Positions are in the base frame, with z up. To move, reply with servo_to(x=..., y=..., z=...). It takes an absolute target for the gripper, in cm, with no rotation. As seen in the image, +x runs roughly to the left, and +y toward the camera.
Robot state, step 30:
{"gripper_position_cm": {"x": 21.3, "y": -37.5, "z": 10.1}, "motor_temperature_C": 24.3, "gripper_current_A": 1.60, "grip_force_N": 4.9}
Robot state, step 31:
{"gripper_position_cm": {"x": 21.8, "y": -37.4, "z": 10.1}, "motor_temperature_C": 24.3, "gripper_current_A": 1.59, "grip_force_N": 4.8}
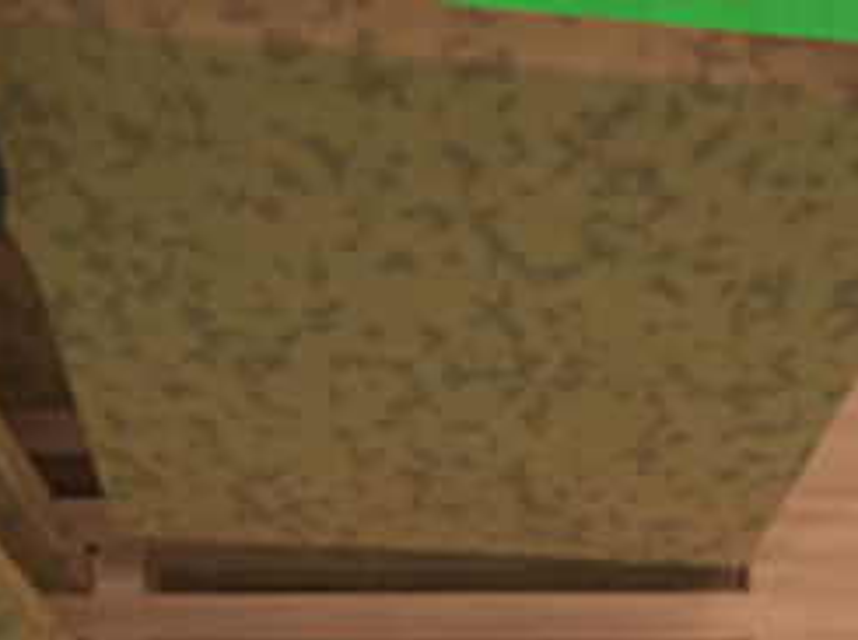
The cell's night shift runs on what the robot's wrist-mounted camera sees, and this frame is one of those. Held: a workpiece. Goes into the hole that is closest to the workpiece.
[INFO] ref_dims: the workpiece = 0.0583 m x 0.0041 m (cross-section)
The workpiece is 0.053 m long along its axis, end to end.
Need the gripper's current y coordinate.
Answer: -37.4 cm
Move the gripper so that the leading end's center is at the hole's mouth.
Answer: servo_to(x=21.8, y=-37.4, z=9.4)
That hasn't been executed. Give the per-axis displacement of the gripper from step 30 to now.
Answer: {"x": 0.5, "y": 0.1, "z": 0.0}
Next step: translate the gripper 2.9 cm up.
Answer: servo_to(x=21.8, y=-37.4, z=13.0)
